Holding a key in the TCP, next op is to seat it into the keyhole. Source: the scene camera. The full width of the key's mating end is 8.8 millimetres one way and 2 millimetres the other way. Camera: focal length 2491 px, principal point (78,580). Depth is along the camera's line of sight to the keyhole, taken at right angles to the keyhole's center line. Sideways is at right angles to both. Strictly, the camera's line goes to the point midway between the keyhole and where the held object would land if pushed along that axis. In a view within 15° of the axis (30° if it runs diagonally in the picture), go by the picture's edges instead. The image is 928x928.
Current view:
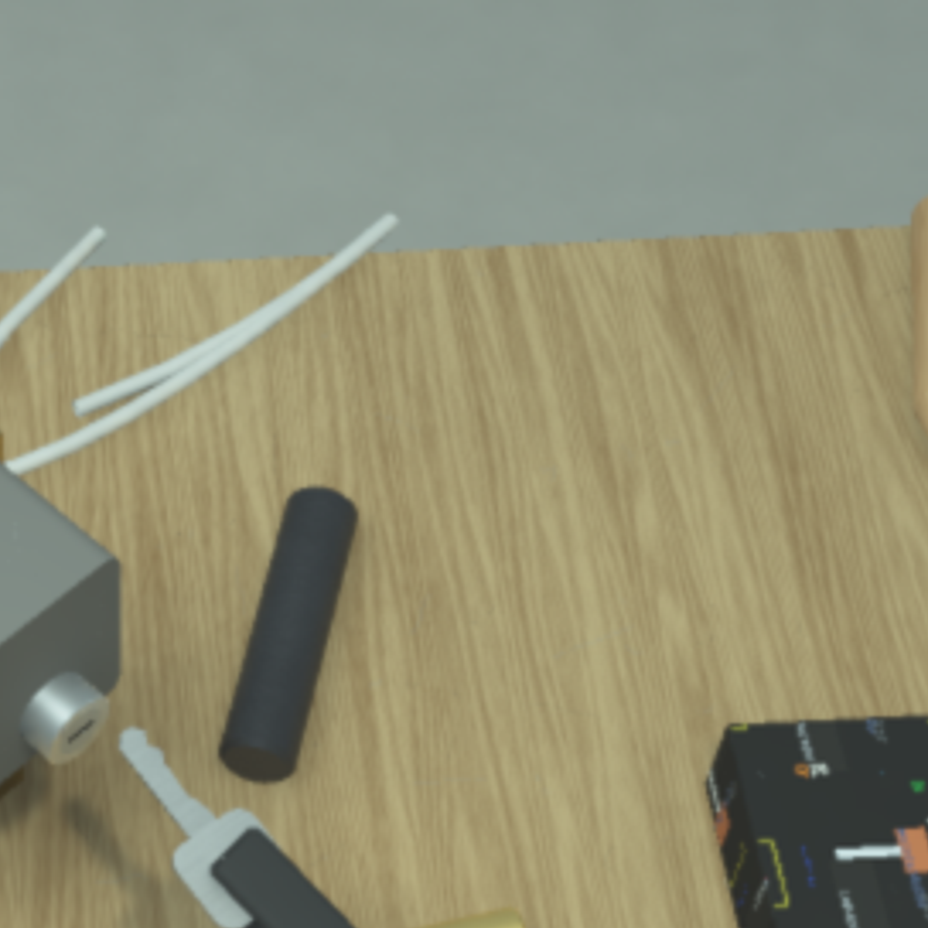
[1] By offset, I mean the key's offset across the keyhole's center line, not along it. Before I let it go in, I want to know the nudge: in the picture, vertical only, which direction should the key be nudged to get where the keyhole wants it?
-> Down
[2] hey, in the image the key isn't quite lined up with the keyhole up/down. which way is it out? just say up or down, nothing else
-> up
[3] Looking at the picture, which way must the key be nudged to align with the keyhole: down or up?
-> Down
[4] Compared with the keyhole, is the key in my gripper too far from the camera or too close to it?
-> It's too far from the camera.
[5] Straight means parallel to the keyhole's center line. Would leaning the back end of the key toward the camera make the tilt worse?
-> No
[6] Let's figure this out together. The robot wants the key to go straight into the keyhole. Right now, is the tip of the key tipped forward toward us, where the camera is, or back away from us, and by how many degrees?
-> Forward toward us, 11 degrees.
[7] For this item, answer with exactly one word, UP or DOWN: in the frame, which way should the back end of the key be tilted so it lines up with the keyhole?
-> UP
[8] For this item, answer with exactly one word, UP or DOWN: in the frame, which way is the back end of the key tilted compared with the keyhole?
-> DOWN
